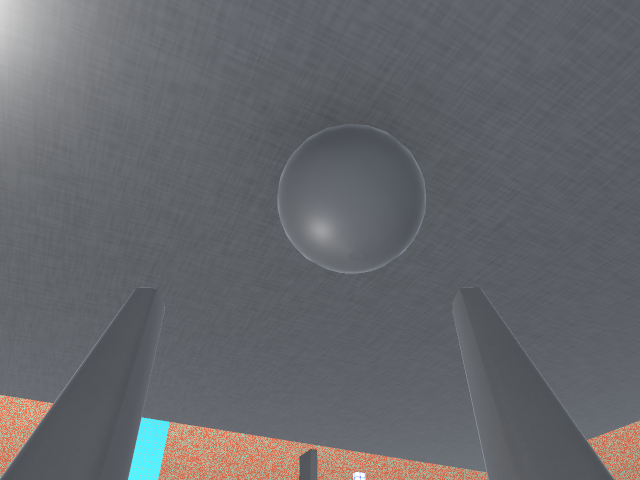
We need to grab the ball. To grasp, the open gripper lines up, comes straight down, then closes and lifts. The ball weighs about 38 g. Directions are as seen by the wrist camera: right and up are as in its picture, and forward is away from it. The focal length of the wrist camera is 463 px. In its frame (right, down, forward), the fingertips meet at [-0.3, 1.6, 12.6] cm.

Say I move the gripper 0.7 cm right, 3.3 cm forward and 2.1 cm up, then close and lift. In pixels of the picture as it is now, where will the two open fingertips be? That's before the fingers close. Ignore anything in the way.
[215, 225] and [448, 225]

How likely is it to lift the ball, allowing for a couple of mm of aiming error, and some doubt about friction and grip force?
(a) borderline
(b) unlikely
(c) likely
c
